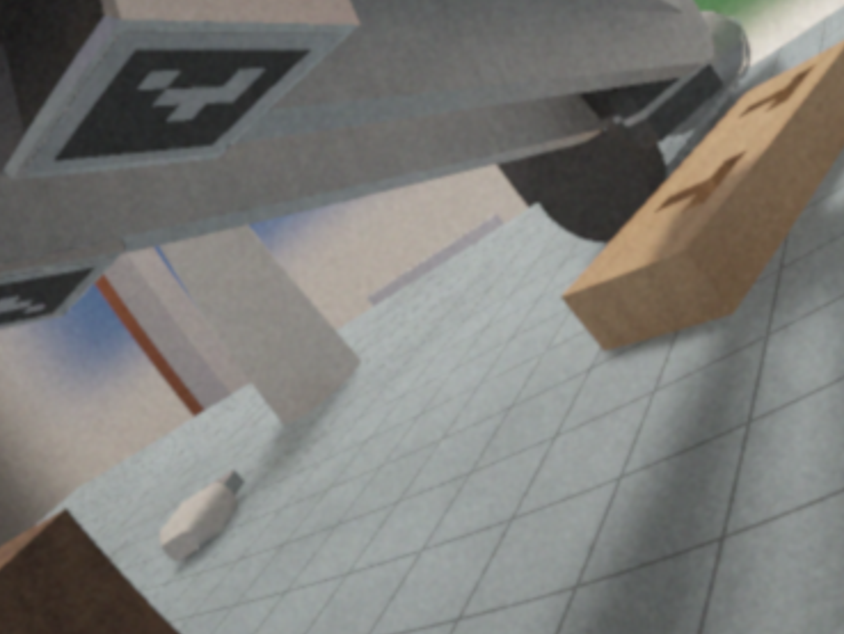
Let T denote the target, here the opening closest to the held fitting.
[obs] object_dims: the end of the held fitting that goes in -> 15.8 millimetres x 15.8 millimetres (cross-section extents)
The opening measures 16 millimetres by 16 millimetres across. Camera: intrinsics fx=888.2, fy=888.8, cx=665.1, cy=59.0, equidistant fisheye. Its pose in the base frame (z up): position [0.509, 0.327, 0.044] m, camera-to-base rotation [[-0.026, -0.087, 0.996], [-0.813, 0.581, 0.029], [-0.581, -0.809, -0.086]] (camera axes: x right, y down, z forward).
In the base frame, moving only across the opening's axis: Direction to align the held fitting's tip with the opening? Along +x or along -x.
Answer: +x

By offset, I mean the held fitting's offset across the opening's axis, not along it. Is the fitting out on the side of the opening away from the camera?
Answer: No

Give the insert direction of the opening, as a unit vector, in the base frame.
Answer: [0.00, 0.00, -1.00]

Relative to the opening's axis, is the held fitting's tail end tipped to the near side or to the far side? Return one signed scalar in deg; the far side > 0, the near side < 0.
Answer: 0

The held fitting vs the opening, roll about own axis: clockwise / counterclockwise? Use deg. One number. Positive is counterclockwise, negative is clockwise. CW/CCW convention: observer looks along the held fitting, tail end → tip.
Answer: -13

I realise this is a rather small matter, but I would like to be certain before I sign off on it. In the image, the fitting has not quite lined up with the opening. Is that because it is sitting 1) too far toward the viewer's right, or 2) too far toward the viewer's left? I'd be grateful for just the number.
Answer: 1

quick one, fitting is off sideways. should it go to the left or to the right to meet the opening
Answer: to the left

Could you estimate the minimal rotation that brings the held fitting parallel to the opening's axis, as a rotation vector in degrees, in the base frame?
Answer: [0, 0, 0]
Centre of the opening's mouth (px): [693, 190]
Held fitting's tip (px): [667, 125]
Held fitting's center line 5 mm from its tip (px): [648, 99]
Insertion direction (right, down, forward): [0.58, 0.81, 0.09]
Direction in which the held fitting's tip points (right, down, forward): [0.58, 0.81, 0.09]
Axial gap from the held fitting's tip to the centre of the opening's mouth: 12 mm
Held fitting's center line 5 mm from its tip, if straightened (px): [648, 99]
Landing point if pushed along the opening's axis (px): [709, 183]
